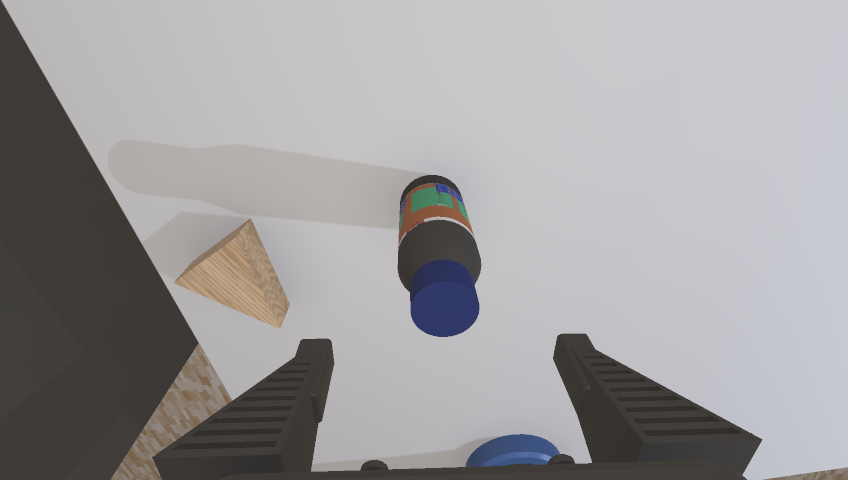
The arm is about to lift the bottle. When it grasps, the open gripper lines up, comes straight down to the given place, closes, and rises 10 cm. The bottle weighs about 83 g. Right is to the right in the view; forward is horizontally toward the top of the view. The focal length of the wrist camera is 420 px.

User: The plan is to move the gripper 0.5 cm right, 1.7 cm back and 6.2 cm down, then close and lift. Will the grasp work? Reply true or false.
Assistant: true
